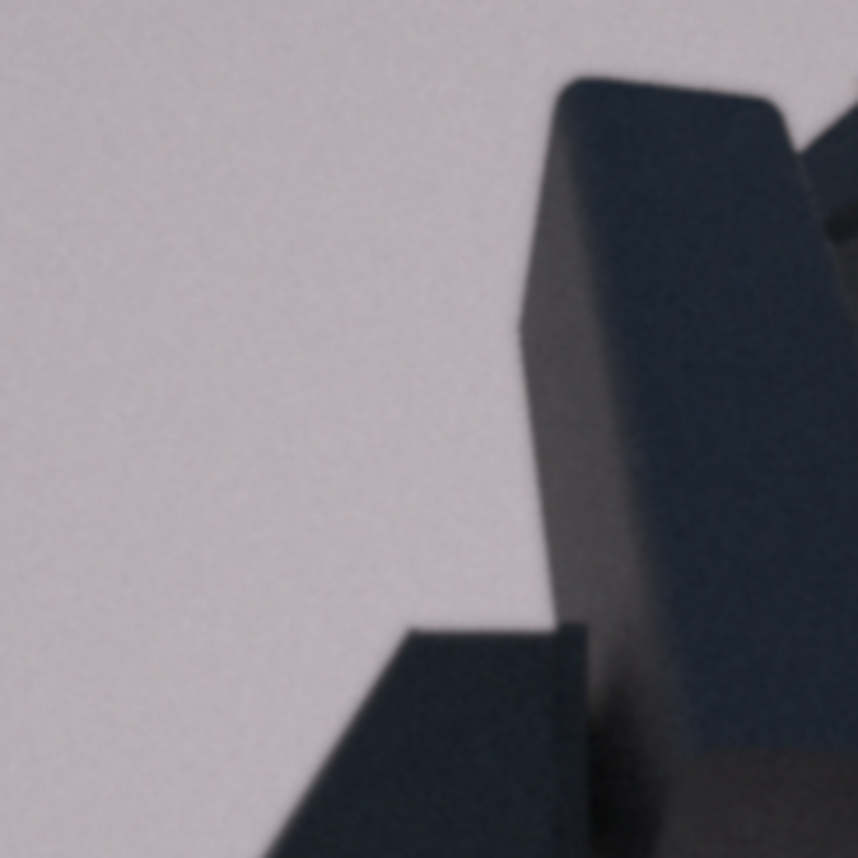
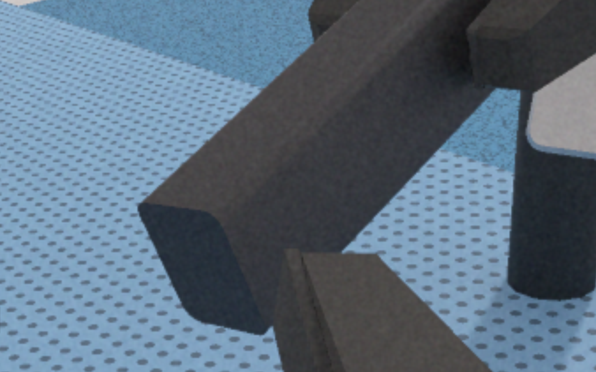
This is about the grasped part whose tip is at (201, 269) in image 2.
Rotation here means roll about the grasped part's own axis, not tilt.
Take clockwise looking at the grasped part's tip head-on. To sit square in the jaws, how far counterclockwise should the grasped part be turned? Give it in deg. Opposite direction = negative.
-9
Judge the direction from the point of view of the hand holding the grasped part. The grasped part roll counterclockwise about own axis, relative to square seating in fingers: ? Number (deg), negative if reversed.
-9
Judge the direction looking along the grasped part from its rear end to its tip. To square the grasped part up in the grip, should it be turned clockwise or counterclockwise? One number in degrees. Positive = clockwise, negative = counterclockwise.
-9
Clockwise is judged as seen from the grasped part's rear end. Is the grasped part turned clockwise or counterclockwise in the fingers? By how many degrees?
9° clockwise
